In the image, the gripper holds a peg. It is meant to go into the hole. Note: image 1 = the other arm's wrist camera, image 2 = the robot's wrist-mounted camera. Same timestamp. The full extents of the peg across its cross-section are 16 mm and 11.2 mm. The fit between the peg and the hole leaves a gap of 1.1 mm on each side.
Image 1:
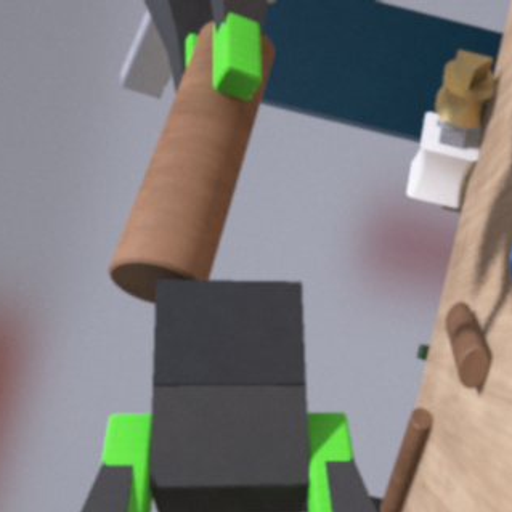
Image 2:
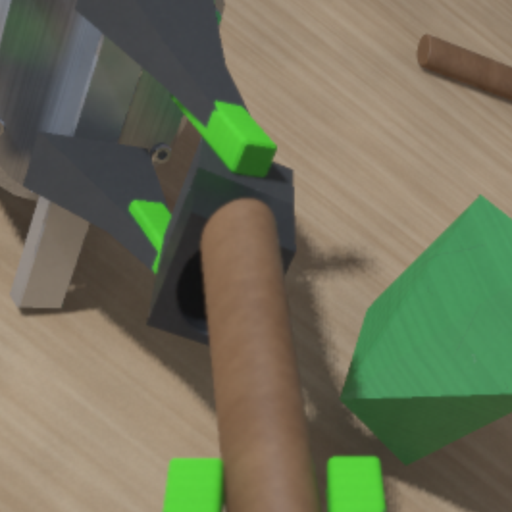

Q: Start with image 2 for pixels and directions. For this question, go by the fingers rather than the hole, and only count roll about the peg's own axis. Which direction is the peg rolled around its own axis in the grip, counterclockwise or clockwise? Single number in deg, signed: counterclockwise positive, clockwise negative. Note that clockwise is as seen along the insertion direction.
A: -19
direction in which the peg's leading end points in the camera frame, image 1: [-0.11, 0.81, -0.57]
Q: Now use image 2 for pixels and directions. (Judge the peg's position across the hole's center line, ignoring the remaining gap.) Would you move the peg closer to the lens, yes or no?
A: No
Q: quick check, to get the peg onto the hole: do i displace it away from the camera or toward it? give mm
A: away from the camera, 11.9 mm
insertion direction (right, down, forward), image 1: [0.06, 0.92, -0.38]
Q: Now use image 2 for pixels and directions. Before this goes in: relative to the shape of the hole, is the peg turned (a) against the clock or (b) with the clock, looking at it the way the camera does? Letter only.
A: a
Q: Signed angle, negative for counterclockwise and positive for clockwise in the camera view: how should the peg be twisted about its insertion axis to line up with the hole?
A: 4°
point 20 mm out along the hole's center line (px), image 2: [214, 355]
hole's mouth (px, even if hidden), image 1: [230, 307]
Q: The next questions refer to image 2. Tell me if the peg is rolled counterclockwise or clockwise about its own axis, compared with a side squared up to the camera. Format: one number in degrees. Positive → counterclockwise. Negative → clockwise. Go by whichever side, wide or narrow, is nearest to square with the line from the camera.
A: -22
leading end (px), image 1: [156, 285]
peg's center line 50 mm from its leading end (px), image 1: [219, 98]
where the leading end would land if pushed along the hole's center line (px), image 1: [155, 302]
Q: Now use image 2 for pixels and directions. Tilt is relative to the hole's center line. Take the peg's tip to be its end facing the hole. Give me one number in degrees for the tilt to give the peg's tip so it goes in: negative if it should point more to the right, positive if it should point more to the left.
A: -7°
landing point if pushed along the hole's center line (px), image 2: [239, 226]
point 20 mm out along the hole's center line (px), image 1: [229, 206]
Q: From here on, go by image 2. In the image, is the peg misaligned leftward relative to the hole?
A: No
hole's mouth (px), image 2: [220, 289]
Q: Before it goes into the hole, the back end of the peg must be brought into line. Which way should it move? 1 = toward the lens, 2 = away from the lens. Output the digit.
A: 1
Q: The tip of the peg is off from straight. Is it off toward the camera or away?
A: toward
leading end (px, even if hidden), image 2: [238, 235]
